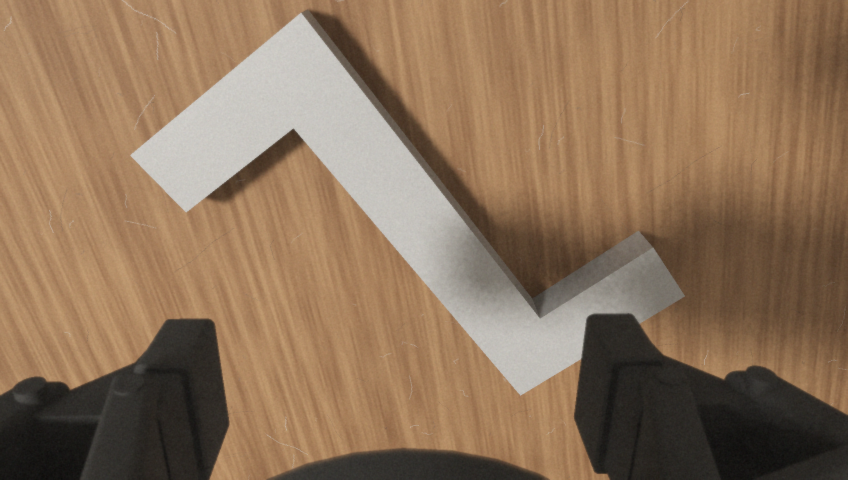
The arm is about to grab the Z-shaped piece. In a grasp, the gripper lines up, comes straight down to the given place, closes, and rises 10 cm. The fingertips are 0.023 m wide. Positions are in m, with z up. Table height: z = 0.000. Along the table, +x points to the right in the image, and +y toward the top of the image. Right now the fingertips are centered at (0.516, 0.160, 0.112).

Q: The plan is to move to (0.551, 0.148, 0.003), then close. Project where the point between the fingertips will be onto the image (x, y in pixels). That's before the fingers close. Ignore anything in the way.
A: (497, 219)

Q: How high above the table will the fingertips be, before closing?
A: 0.003 m

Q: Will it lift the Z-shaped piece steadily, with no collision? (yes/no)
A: no
